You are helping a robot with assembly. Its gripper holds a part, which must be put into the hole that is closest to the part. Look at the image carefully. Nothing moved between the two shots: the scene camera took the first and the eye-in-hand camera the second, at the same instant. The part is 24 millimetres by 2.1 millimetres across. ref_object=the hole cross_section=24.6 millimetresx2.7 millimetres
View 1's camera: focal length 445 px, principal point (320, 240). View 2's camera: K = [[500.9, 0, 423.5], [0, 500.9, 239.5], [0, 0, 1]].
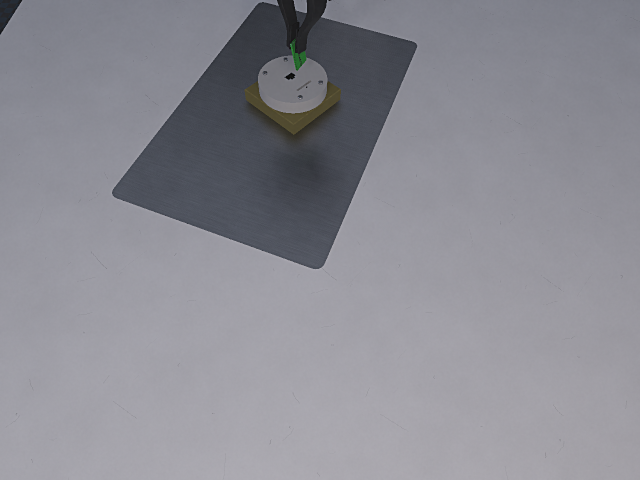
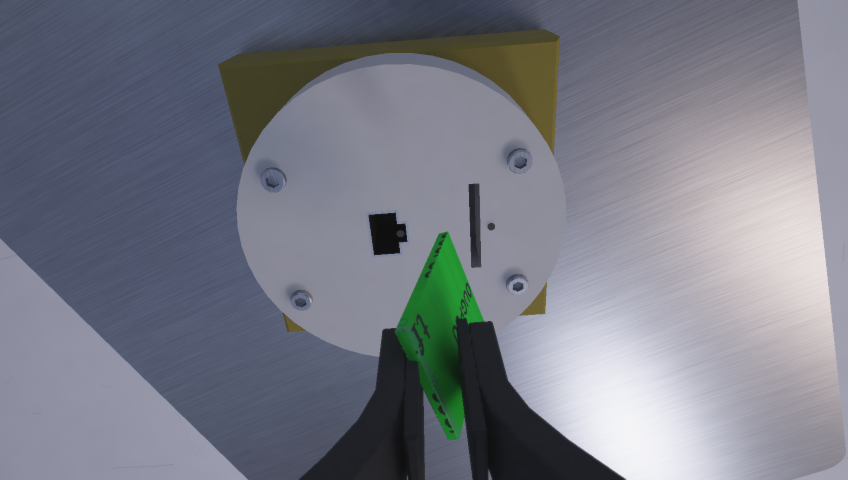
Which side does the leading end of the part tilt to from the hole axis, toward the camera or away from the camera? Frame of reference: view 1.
Toward

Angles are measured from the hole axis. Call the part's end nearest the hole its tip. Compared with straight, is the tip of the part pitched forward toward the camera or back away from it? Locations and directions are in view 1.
The tip is pitched forward toward the camera.

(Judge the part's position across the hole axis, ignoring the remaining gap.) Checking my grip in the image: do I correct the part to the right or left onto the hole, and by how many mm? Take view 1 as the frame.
Right, 3.2 mm

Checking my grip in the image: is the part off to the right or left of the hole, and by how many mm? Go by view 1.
Left, 3.2 mm

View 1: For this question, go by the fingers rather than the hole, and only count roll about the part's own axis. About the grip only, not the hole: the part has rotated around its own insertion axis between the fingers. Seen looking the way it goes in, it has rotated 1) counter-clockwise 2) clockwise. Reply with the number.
1

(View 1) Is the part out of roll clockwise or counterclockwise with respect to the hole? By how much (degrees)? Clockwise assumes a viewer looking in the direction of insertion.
17° counterclockwise

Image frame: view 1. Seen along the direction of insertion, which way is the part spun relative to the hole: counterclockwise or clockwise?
It's spun counterclockwise.

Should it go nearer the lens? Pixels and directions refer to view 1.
Yes

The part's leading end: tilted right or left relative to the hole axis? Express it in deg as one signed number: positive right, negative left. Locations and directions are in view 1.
11
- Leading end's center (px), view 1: (301, 65)
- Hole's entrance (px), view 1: (304, 85)
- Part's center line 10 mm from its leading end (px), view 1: (299, 57)
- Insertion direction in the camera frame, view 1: [-0.03, 0.50, 0.86]
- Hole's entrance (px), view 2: (475, 227)
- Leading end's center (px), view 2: (463, 279)
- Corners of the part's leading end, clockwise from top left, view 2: (439, 232), (448, 230), (485, 322), (476, 323)
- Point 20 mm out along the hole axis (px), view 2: (485, 268)
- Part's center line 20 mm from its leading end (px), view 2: (443, 340)
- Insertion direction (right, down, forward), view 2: [-0.02, -0.48, 0.88]
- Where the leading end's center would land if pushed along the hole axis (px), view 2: (454, 225)
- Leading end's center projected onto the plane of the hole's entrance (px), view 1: (301, 83)

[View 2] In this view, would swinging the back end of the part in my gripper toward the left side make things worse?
Yes

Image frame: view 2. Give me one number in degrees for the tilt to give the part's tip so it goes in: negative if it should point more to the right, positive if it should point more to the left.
+15°
